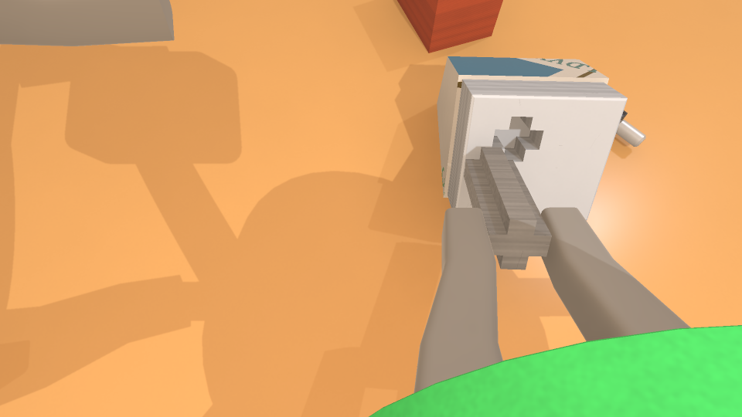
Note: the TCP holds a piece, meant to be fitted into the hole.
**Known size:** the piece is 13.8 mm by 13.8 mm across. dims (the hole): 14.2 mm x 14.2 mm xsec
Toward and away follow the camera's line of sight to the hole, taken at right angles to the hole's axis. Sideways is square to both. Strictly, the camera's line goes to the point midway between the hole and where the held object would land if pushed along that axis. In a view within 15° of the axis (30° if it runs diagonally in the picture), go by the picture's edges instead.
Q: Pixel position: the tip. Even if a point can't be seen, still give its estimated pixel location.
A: [488, 168]

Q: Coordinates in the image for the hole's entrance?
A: [517, 139]

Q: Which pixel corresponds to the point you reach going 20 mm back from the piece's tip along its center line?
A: [501, 202]

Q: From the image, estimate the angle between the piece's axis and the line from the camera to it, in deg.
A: 29.0

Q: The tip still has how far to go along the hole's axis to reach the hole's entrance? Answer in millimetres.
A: 2 mm

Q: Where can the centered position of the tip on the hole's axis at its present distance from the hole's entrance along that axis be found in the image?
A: [519, 143]

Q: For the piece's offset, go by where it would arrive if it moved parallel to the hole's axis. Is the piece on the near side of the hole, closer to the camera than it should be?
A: No

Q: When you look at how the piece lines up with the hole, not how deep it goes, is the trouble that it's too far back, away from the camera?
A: Yes

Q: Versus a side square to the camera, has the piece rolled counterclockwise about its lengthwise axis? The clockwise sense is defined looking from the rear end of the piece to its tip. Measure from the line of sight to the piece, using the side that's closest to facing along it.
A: No

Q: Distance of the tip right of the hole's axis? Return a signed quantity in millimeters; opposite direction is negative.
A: -11

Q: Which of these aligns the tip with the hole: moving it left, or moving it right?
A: Right

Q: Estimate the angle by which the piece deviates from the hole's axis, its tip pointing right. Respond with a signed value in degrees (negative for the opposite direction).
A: 2.2

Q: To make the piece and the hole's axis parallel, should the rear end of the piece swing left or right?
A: Right
